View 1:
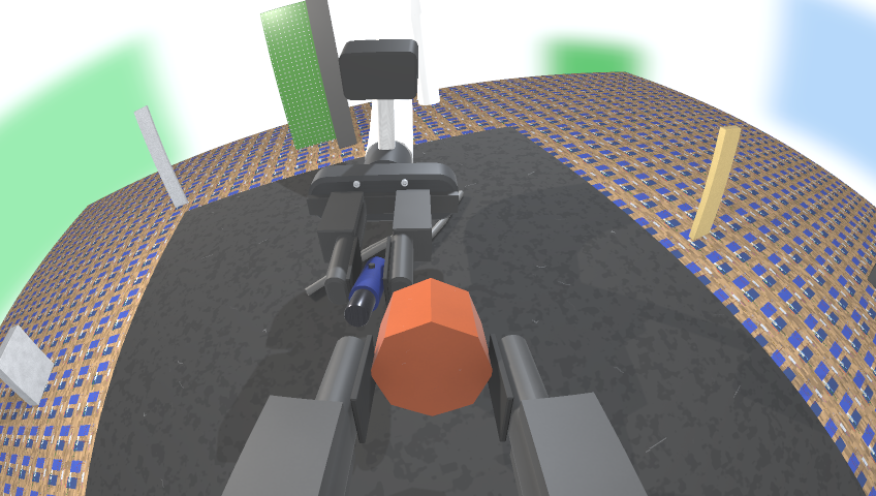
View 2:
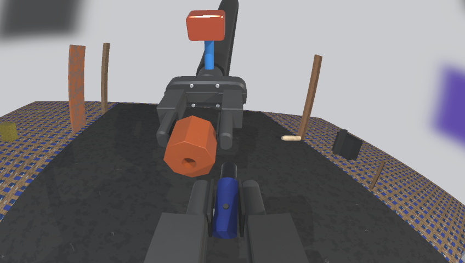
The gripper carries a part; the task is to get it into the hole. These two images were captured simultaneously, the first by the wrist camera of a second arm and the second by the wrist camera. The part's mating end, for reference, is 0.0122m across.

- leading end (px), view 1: (356, 316)
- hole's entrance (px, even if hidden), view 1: (430, 328)
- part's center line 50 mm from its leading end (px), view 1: (375, 274)
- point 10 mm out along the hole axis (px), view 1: (430, 316)
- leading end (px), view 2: (229, 166)
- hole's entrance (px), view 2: (188, 163)
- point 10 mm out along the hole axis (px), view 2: (186, 172)
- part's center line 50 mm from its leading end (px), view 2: (225, 223)
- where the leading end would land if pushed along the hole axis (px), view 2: (229, 162)
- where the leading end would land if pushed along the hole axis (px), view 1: (354, 321)

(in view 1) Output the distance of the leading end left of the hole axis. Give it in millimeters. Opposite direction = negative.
+35

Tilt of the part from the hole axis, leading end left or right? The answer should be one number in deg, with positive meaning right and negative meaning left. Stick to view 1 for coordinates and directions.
-2

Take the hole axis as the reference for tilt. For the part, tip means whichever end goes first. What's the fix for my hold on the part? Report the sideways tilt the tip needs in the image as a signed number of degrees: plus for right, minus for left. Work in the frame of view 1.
2°

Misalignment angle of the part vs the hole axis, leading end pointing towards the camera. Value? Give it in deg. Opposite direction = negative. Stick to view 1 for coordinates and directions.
0

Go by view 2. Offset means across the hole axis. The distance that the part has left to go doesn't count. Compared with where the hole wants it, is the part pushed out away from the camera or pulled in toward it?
Pulled in
